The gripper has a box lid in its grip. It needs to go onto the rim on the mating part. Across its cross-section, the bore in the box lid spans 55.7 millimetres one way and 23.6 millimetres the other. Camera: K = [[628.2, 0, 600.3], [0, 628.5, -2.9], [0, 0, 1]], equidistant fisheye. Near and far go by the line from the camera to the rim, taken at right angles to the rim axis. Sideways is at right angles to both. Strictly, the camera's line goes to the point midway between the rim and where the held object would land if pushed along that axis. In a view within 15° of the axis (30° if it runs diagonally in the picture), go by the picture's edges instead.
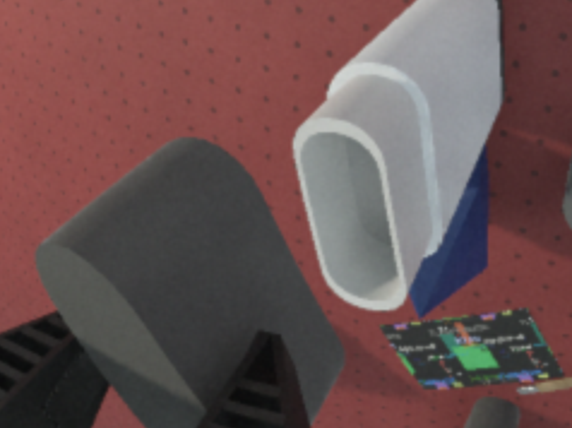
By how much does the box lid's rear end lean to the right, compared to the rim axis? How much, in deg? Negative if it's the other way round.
-2
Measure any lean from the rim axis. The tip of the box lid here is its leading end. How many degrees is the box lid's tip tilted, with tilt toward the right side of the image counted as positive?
2°
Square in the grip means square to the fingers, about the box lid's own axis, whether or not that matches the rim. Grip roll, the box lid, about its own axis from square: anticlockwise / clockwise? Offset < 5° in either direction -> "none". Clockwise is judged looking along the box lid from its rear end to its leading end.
Anticlockwise
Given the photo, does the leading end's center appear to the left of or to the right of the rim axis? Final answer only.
Left
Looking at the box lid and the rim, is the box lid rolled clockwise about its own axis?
No
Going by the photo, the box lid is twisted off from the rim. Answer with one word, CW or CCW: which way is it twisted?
CCW
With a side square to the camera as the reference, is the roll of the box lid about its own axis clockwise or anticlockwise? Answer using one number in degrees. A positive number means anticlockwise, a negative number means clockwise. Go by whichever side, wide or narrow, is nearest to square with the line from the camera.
-34
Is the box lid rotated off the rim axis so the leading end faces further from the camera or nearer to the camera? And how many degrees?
2° nearer
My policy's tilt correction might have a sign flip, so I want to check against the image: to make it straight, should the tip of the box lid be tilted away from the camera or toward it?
The tip should be tilted away from the camera.
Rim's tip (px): x=350, y=224
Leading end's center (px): x=250, y=270
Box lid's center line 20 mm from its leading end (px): x=196, y=336
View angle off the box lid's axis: 55°
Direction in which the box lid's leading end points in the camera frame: [0.09, -0.28, 0.96]
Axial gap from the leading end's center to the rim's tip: 27.5 mm
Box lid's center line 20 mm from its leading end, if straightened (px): x=200, y=338
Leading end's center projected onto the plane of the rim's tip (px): x=308, y=195
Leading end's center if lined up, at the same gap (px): x=300, y=303
